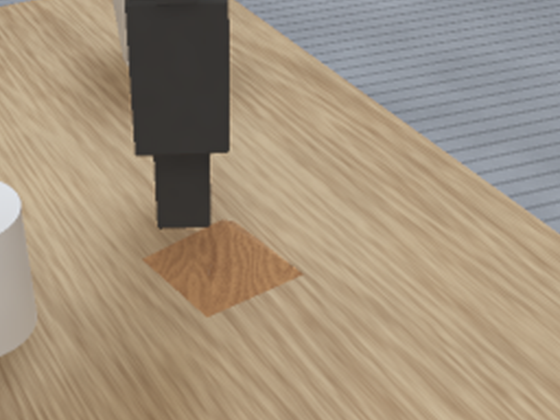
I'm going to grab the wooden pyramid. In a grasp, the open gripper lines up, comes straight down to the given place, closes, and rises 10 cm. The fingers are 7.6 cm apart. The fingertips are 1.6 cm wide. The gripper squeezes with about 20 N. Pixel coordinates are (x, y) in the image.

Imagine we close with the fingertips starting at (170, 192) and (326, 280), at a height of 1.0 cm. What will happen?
It slips out of the fingers as they lift.
